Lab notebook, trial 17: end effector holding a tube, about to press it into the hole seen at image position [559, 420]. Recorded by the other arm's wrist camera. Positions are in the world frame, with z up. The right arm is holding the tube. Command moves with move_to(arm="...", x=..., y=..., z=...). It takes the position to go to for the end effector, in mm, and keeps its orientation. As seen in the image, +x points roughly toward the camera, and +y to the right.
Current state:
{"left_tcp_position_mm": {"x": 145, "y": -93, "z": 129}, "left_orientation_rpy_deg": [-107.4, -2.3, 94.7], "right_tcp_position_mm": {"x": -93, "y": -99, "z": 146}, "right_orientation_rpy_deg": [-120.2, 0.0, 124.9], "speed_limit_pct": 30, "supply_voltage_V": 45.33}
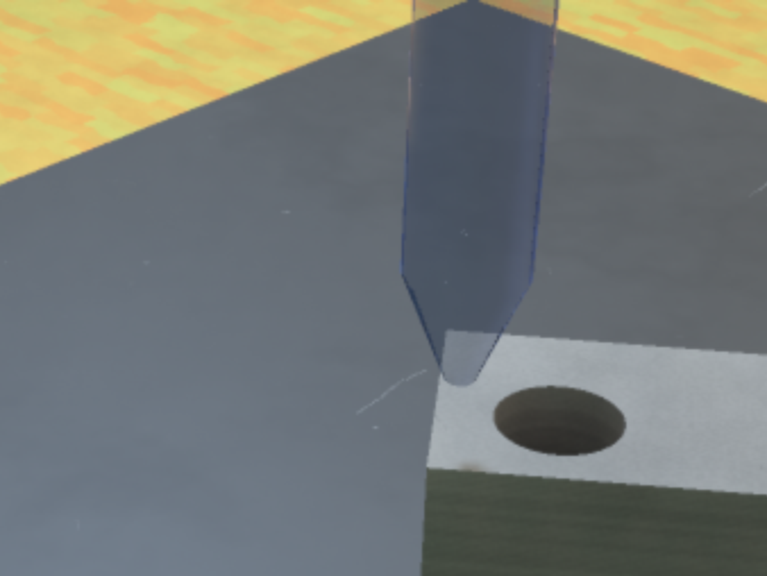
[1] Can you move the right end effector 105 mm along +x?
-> move_to(arm="right", x=12, y=-99, z=146)
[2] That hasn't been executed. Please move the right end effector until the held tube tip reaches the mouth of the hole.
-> move_to(arm="right", x=-102, y=-83, z=135)
